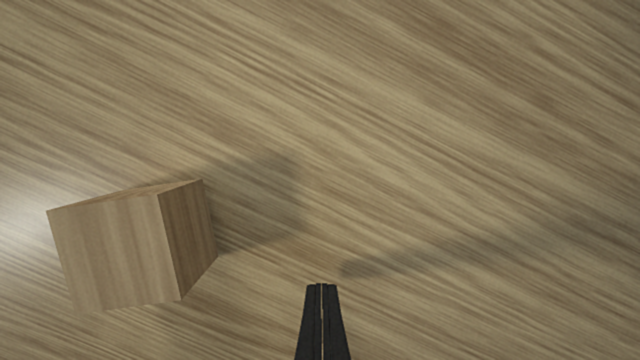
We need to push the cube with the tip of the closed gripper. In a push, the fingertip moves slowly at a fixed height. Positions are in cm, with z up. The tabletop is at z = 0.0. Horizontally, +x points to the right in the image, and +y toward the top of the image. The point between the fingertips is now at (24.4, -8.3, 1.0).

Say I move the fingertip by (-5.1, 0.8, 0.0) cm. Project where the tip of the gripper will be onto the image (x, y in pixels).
(173, 268)

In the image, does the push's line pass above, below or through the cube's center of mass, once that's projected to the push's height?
Below it

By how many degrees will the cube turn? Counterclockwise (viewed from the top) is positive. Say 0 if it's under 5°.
-25

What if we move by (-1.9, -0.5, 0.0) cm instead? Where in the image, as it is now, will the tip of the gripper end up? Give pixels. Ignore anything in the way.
(267, 303)

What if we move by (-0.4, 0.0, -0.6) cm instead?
(311, 282)
